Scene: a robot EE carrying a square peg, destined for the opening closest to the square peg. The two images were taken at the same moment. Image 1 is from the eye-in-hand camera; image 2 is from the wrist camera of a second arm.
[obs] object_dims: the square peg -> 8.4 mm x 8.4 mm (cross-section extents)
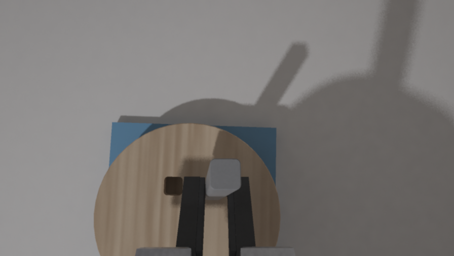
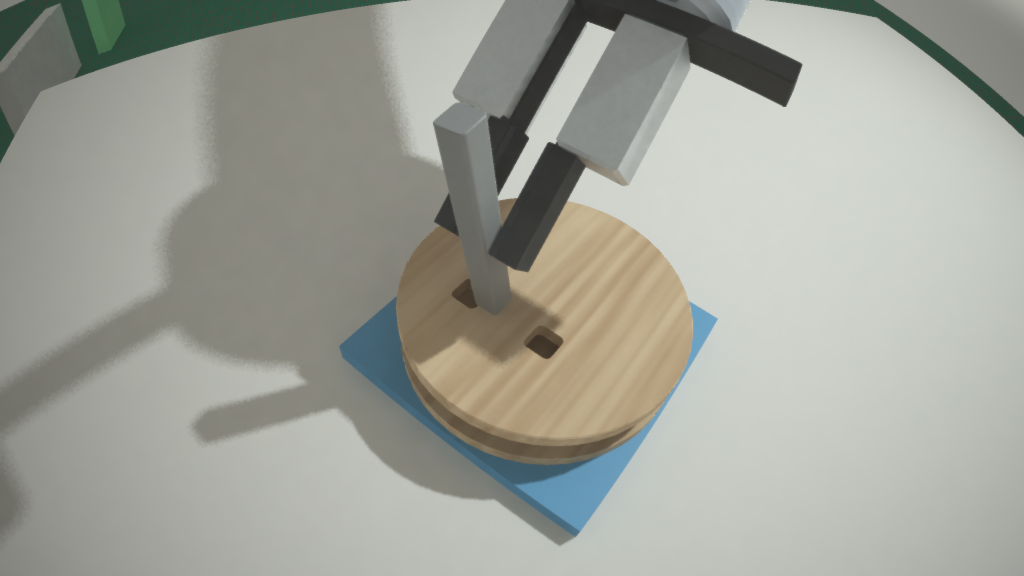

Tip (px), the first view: (212, 191)
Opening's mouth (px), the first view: (227, 187)
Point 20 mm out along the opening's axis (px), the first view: (229, 192)
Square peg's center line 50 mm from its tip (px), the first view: (220, 180)
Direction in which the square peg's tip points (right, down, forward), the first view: [-0.10, 0.27, 0.96]
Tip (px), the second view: (493, 300)
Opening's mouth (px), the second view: (470, 293)
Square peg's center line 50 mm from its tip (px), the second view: (470, 178)
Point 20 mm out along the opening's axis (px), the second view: (472, 246)
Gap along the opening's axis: 1.0 mm
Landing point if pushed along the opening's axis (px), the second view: (493, 302)
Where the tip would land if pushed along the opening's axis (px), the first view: (212, 190)
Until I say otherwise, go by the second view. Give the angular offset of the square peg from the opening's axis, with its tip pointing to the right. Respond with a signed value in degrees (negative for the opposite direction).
9
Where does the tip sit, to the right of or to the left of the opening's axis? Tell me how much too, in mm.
Right, 6.8 mm
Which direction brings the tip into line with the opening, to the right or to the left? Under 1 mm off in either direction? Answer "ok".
Left
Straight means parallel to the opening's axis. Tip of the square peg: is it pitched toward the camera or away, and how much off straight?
Away, 6°
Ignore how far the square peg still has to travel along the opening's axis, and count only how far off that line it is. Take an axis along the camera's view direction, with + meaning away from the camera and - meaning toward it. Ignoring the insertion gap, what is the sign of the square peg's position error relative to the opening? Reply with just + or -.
-
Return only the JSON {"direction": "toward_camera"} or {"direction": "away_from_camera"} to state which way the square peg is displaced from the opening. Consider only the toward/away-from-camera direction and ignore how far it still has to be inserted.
{"direction": "toward_camera"}
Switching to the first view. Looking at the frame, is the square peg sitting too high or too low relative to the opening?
Too low
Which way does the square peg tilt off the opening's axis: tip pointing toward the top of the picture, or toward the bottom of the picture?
Down
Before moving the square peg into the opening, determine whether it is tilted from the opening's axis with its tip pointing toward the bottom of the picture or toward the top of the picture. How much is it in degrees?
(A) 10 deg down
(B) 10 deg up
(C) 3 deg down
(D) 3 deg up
A
